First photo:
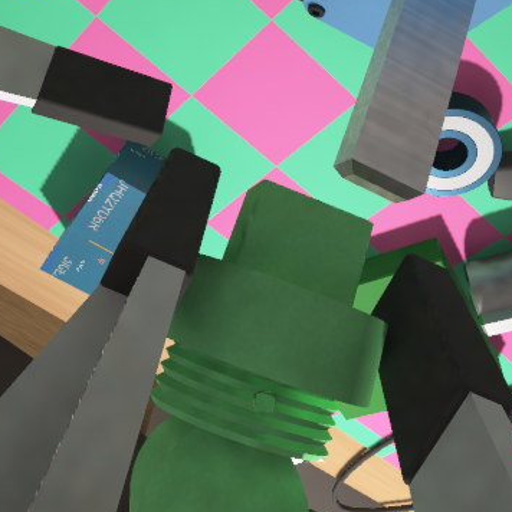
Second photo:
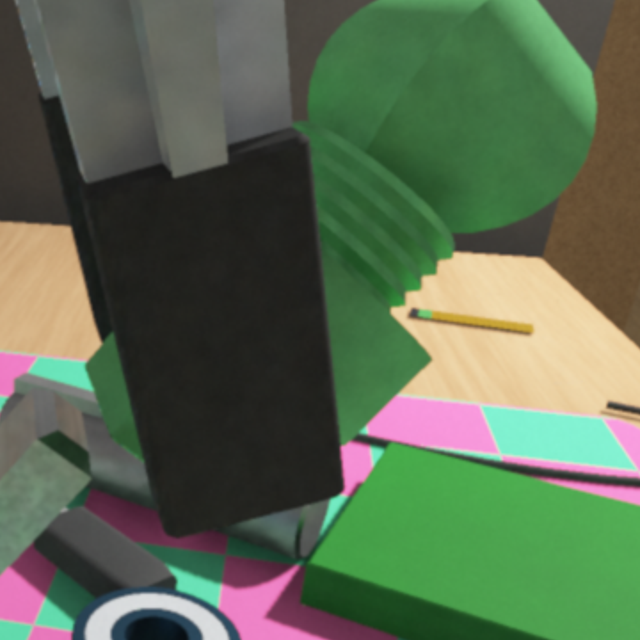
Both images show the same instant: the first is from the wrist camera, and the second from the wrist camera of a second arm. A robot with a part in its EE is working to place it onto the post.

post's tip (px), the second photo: [70, 420]
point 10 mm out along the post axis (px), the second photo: [120, 364]
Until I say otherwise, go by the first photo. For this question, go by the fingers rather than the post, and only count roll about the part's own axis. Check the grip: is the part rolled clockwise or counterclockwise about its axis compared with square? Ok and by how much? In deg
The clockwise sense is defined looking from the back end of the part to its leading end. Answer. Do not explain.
0 deg
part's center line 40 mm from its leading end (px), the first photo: [232, 444]
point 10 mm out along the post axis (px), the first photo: [359, 239]
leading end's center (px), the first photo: [308, 205]
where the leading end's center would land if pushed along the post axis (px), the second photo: [101, 474]
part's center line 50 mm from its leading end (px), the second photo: [456, 89]
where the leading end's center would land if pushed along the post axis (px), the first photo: [320, 170]
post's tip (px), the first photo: [374, 189]
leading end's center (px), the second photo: [141, 432]
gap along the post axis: 7.3 mm
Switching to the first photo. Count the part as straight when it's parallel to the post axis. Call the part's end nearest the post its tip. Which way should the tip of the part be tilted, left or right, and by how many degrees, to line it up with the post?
Right, 2 degrees
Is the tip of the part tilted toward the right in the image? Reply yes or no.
no
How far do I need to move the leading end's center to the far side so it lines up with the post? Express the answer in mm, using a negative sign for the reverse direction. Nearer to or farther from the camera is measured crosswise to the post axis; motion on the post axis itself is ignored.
-0.6
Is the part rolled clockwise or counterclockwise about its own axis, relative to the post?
counterclockwise
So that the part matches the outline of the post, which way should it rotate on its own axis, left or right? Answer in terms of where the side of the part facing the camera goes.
right
